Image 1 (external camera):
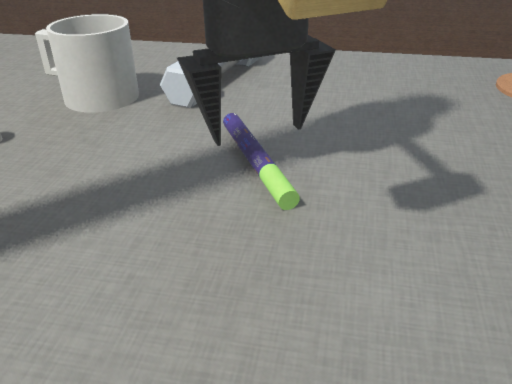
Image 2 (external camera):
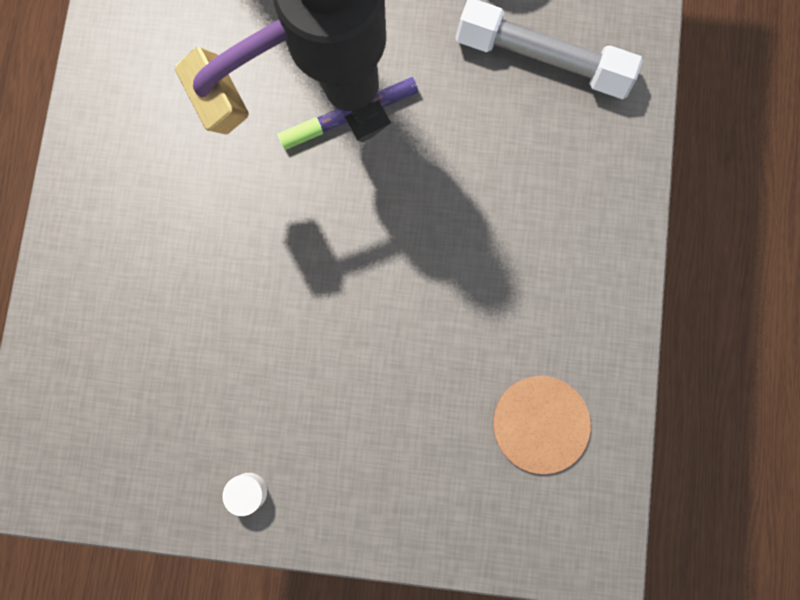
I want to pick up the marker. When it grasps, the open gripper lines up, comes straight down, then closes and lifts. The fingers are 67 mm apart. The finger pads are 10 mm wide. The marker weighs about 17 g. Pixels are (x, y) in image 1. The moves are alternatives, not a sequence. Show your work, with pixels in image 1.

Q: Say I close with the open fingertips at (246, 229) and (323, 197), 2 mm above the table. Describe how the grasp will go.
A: Way in: clear.
The fingers overlap it by 14 mm from their tips.
They only catch its edge, so the first finger pushes it aside.
Answer: A finger catches its edge, and pushes it aside.

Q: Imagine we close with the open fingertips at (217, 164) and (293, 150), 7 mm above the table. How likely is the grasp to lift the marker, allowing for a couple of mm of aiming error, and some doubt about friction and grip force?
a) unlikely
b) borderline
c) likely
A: Way in: clear.
The fingers overlap it by 9 mm from their tips.
Width at the pads: 15 mm
Once gripped, the pads press on it head-on.
Weight: about 17 g
Center of mass: (256, 155), 1 mm horizontally from the middle of where it's gripped
The pads can hold that.
Answer: c

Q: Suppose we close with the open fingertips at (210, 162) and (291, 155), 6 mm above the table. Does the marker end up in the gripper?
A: Way in: clear.
The fingers overlap it by 10 mm from their tips.
Width at the pads: 17 mm
Once gripped, the pads press on it head-on.
Weight: about 17 g
Center of mass: (256, 155), 1 mm horizontally from the middle of where it's gripped
The pads can hold that.
Answer: Yes.

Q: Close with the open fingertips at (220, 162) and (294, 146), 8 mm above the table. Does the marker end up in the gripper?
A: Way in: clear.
The fingers overlap it by 8 mm from their tips.
Width at the pads: 15 mm
Once gripped, the pads press on it head-on.
Weight: about 17 g
Center of mass: (256, 155), 2 mm horizontally from the middle of where it's gripped
The pads can hold that.
Answer: Yes.

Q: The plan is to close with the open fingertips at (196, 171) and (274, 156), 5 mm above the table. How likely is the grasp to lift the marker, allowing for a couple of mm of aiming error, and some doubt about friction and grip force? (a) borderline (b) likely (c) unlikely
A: Way in: clear.
The fingers overlap it by 11 mm from their tips.
Width at the pads: 15 mm
Once gripped, the pads press on it head-on.
Weight: about 17 g
Center of mass: (256, 155), 2 mm horizontally from the middle of where it's gripped
The pads can hold that.
Answer: b

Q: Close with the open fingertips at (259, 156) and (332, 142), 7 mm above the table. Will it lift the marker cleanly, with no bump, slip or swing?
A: Way in: a finger hits the marker at (258, 149).
Answer: No.
